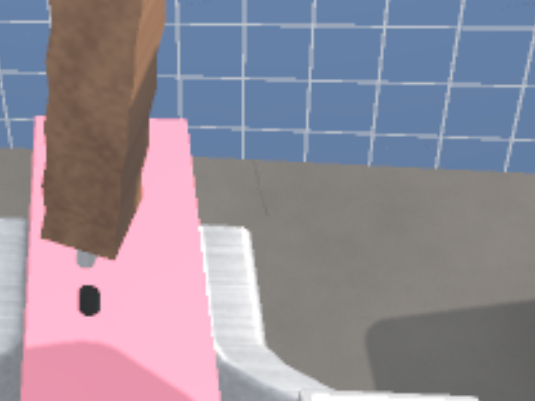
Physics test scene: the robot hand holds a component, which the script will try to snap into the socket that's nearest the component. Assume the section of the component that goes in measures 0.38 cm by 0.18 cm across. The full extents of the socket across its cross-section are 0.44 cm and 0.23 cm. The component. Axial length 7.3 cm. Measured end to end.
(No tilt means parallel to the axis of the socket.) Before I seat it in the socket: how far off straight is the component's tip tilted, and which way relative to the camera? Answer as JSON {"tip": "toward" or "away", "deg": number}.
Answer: {"tip": "away", "deg": 4}

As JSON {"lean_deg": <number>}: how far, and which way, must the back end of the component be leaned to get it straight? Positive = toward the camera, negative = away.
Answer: {"lean_deg": -4}

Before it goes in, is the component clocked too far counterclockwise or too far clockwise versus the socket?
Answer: clockwise

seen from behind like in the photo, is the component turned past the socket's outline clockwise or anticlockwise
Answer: clockwise

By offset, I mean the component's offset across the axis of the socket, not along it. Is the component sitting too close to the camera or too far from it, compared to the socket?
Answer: Too close

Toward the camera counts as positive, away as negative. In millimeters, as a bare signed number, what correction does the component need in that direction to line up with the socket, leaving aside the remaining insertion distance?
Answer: -3.4
